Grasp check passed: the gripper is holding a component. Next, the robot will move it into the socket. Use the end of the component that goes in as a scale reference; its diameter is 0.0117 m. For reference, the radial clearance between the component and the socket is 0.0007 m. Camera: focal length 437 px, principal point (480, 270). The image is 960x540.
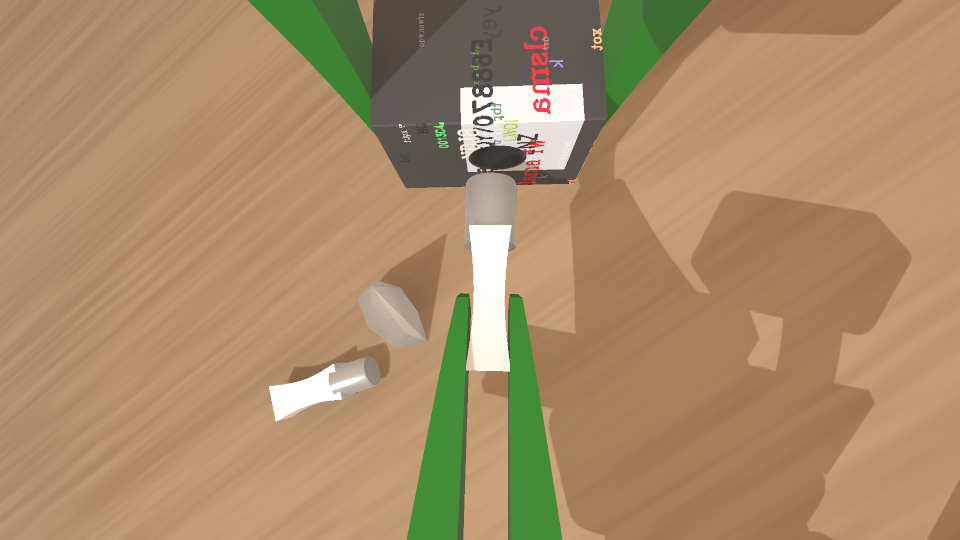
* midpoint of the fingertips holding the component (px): (489, 301)
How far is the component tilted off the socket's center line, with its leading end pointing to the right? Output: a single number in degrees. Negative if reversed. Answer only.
2
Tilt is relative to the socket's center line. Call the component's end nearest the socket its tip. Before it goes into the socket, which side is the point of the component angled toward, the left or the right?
It's angled toward the right.
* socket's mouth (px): (497, 158)
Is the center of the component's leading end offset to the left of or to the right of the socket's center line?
left
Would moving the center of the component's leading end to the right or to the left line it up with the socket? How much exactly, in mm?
1.6 mm right
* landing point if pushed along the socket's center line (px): (490, 156)
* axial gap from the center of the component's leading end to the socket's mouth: 6.4 mm
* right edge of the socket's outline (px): (525, 157)
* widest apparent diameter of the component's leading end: 48 px
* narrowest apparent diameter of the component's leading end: 19 px
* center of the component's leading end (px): (491, 182)
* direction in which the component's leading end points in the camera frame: [0.02, -0.98, 0.21]
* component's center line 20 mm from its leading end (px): (489, 266)
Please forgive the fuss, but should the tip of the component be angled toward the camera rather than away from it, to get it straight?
Yes
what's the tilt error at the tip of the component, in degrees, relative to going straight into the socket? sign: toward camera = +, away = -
-2°
